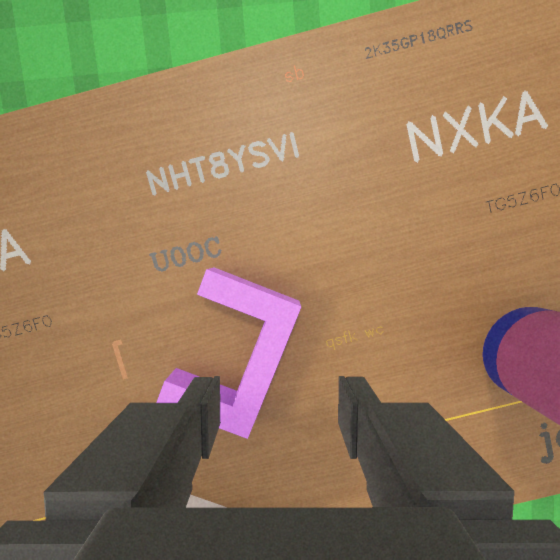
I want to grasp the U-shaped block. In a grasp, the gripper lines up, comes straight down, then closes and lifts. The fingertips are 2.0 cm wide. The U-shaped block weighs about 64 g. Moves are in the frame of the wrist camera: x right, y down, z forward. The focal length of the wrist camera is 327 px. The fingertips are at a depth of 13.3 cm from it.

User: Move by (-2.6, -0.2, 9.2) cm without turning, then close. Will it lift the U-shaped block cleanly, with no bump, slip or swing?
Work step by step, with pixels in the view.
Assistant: Open fingertips: (207, 348) and (277, 348)
Their height above the table: 0.4 cm
Way in: a finger hits the U-shaped block at (280, 342).
Answer: No.
